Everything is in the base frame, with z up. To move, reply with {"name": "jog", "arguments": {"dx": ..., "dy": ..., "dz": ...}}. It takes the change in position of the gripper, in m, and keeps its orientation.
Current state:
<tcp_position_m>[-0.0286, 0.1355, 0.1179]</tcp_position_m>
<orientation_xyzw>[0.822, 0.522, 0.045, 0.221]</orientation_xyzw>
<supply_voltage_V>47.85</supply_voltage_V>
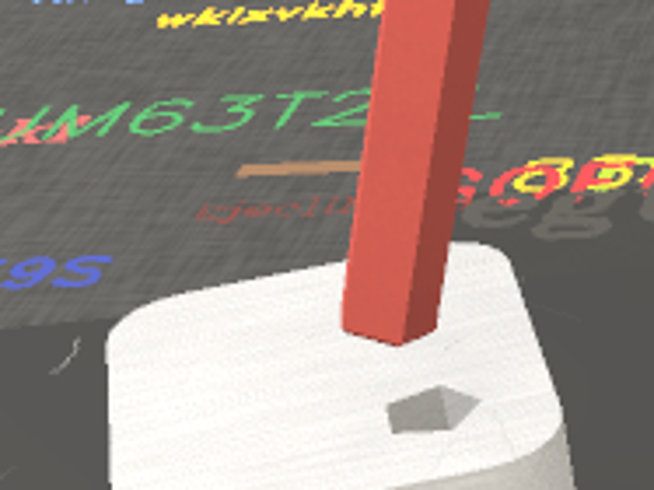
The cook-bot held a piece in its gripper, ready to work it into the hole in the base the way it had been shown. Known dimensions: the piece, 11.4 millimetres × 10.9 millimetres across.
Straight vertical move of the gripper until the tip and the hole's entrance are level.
{"name": "jog", "arguments": {"dx": 0.0000, "dy": 0.0000, "dz": -0.0112}}
